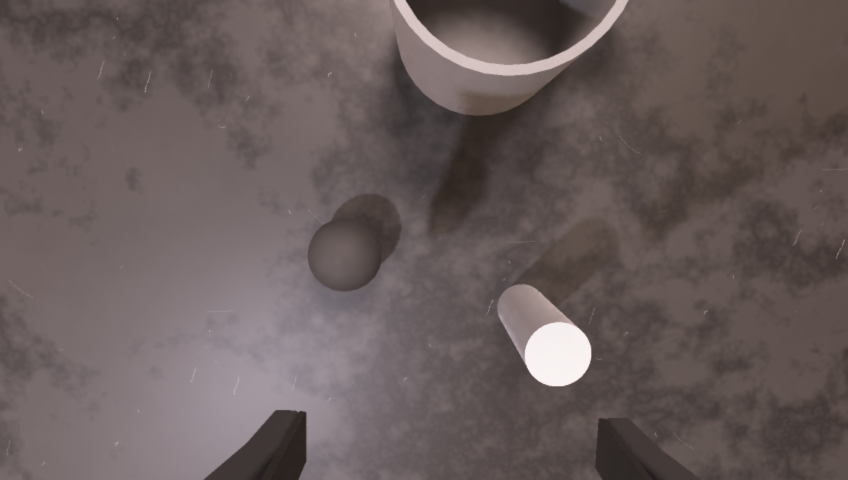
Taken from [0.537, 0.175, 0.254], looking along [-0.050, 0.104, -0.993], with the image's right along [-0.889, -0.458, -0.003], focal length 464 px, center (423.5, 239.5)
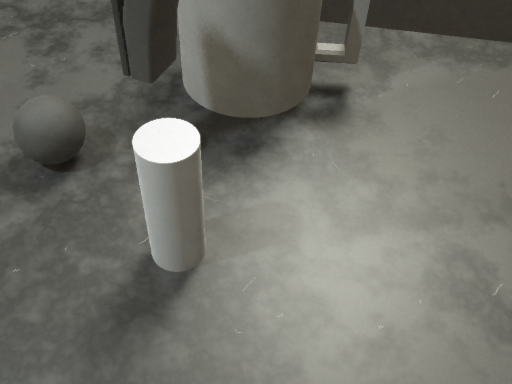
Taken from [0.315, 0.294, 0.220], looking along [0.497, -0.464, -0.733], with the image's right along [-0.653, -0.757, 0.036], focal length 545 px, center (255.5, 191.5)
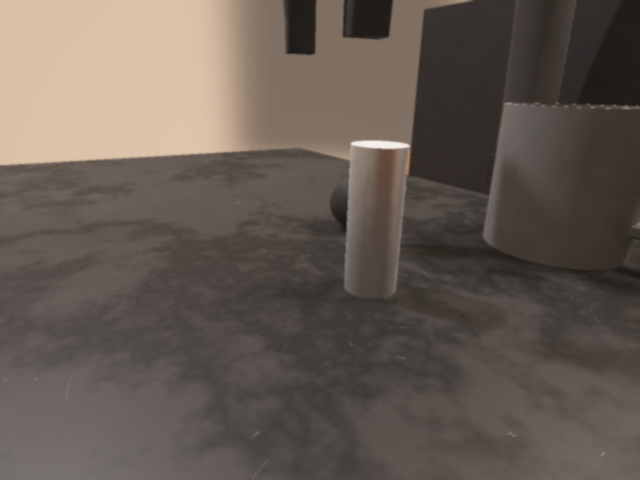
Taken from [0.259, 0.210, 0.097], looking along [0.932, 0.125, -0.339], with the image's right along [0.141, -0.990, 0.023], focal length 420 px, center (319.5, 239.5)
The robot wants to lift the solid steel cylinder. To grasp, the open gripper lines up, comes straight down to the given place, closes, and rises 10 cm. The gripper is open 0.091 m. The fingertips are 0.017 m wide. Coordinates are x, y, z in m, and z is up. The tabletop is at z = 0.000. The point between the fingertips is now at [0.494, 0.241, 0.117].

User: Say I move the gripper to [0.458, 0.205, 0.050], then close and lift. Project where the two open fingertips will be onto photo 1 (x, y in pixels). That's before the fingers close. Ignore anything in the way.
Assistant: [450, 325] and [650, 330]

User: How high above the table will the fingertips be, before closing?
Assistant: 0.050 m

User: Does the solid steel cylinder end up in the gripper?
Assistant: Yes.

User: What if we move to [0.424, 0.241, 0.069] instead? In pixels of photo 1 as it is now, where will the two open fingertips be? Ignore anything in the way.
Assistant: [484, 446] and [698, 451]
